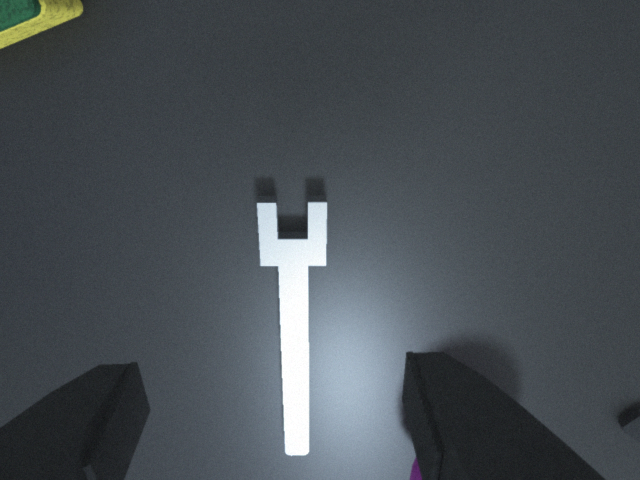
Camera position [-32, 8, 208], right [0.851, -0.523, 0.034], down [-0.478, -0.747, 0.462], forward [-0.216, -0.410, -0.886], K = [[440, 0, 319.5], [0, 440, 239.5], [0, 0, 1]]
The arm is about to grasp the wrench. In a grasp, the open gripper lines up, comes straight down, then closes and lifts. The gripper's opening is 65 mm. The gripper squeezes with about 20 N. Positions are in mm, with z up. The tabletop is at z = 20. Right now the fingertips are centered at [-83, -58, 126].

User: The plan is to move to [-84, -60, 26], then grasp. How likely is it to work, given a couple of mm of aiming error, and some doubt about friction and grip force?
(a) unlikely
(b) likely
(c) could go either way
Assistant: c

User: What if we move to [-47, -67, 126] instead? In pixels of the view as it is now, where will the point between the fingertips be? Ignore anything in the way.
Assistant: [418, 343]

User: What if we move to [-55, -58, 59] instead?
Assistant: [346, 216]

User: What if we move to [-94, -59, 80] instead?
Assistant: [257, 296]
